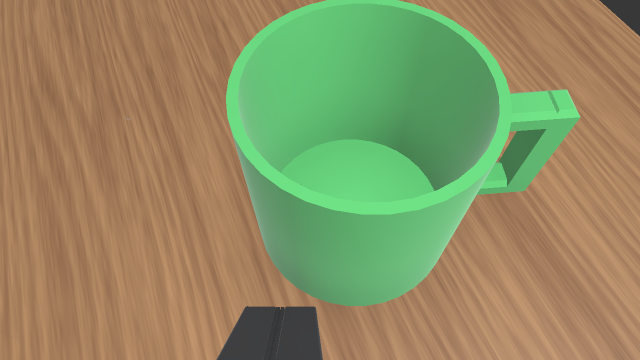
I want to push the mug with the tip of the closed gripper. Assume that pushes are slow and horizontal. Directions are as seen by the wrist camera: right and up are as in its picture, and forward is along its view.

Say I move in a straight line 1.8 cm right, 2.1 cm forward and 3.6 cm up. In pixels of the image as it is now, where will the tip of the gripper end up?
(347, 183)

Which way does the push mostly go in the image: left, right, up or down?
up

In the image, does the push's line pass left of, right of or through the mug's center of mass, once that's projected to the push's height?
Through it

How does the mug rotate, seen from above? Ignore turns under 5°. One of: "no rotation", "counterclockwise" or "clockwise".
no rotation

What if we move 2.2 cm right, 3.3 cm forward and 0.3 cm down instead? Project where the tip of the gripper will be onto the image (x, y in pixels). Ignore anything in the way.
(356, 303)

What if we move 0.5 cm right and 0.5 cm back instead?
(299, 335)
